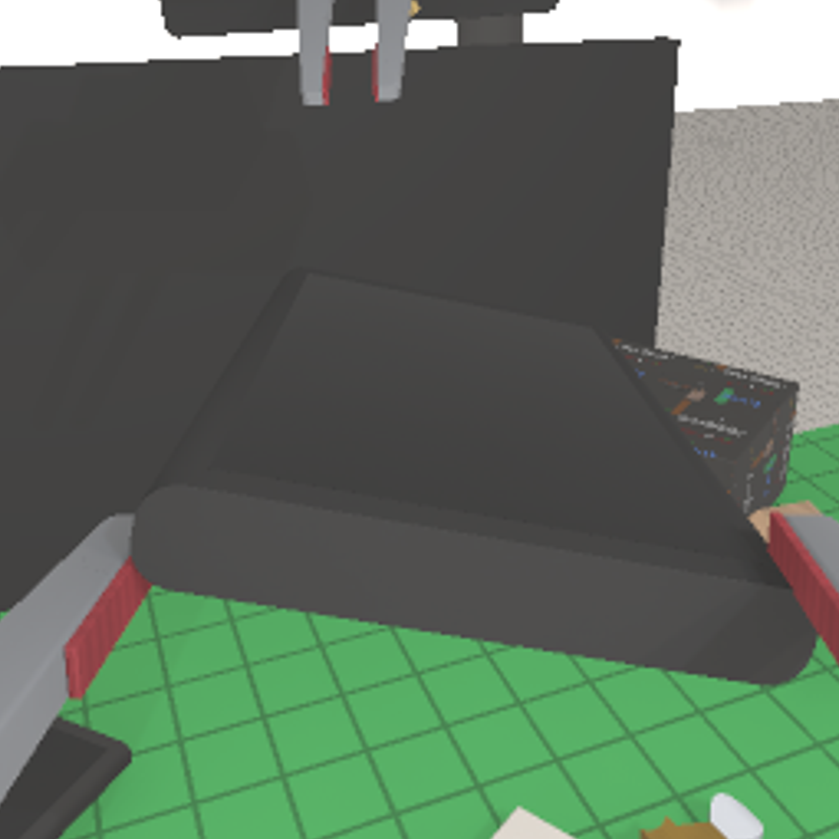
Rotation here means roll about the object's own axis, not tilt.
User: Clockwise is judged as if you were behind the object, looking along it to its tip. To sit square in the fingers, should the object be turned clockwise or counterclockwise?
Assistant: Counterclockwise
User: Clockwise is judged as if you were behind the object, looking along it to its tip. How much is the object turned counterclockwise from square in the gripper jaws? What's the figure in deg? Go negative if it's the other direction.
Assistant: -12
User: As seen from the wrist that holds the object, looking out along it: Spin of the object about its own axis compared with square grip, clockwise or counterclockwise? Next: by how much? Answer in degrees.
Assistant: Clockwise, 12°
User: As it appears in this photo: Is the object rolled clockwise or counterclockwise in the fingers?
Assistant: Clockwise
